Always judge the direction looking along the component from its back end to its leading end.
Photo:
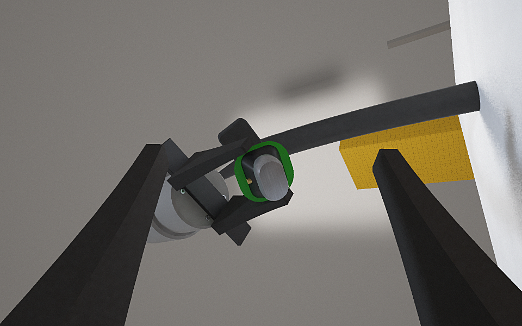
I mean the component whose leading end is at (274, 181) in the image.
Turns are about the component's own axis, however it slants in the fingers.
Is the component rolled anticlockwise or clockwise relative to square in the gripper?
anticlockwise
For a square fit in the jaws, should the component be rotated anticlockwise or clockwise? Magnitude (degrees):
19° clockwise
